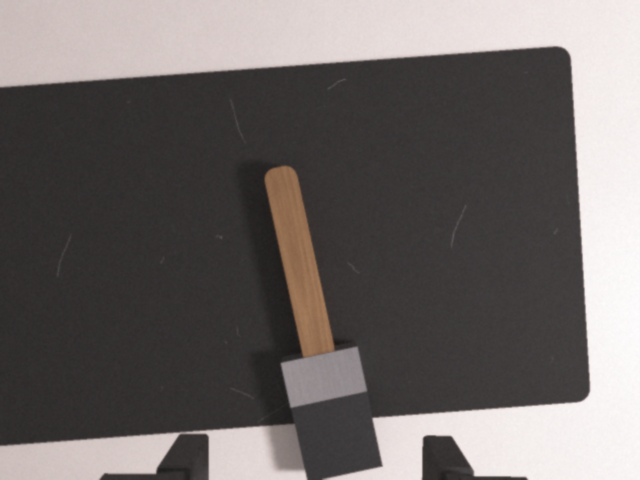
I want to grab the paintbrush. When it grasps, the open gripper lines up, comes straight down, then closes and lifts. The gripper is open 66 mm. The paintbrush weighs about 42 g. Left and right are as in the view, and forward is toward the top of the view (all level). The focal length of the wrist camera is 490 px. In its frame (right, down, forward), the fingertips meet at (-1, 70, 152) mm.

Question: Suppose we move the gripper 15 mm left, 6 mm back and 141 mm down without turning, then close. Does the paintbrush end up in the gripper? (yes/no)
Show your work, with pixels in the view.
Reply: Open fingertips: (235, 358) and (346, 359)
Their height above the table: -3 mm
Way in: a finger hits the paintbrush at (348, 381).
Answer: no

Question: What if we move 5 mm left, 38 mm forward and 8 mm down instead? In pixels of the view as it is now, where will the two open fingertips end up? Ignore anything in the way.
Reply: (198, 335) and (401, 337)

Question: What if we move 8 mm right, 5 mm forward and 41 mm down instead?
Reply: (252, 400) and (419, 402)
